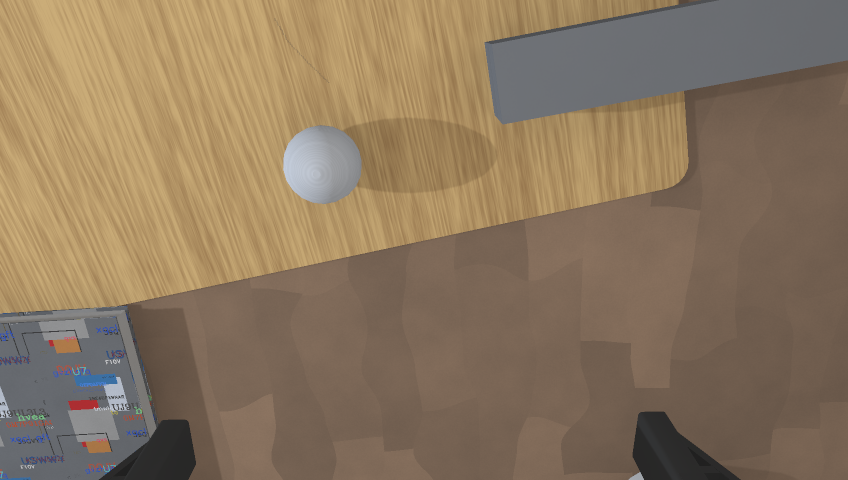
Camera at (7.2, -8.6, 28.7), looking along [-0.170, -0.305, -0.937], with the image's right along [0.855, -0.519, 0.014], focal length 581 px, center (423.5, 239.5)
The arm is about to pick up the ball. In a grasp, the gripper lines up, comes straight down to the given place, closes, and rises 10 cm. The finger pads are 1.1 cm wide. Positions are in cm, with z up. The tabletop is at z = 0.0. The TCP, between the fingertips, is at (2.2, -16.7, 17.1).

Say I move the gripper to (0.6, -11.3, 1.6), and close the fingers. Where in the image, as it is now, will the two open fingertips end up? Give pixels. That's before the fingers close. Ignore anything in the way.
(210, 154) and (440, 151)

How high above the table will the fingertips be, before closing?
1.6 cm

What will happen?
It's held firmly, and lifts cleanly.
